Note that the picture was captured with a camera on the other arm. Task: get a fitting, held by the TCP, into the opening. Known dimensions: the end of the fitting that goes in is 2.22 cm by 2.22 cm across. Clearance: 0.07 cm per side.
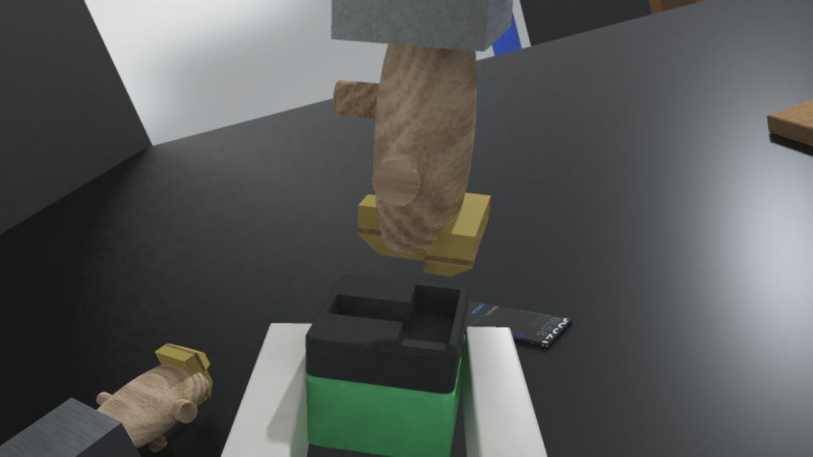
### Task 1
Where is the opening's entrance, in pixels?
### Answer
x=392, y=310

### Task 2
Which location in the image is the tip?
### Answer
x=419, y=255

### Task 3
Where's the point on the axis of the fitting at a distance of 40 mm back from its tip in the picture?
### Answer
x=433, y=34

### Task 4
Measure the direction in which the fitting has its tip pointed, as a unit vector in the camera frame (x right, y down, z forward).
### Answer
[-0.05, 0.93, 0.36]

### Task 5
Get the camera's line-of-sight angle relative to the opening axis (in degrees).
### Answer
61°

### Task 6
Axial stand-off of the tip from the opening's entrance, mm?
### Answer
11 mm

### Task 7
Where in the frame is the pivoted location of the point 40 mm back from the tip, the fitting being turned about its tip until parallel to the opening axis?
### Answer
x=430, y=34

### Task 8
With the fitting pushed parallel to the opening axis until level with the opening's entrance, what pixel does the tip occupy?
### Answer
x=416, y=307

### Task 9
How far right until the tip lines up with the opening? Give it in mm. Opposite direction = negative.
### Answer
-4

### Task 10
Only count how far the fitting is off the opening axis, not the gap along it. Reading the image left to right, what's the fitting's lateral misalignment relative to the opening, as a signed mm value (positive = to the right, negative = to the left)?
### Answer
+4 mm

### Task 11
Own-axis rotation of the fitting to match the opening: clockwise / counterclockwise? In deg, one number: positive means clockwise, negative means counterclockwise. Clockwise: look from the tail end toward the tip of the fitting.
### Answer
-3

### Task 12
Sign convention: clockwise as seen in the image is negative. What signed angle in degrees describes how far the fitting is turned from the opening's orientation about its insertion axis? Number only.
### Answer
-3

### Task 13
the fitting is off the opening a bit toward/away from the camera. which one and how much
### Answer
away, 2 mm

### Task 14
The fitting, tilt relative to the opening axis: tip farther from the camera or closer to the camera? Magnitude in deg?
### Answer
closer, 1°
